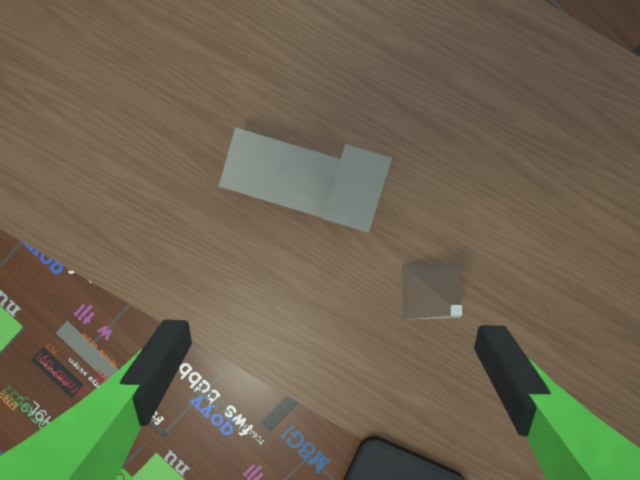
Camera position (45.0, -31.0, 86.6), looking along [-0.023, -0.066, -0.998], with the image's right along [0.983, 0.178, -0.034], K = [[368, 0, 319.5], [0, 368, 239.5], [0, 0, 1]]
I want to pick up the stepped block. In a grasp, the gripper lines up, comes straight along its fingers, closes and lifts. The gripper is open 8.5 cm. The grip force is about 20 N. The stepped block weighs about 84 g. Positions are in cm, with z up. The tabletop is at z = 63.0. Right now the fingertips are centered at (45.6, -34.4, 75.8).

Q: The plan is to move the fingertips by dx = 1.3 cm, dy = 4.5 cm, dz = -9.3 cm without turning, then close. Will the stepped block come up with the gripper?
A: Yes.

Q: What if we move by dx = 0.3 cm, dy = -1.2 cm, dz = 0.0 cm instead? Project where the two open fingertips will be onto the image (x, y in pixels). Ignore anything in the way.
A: (194, 373) and (476, 379)

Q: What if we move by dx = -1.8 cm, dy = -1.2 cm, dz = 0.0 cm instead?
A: (126, 359) and (406, 365)

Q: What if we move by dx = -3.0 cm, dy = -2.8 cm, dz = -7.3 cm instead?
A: (180, 330) and (348, 333)

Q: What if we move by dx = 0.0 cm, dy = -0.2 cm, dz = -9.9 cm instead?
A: (256, 281) and (406, 283)

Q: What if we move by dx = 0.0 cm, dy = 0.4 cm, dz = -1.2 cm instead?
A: (207, 307) and (463, 312)
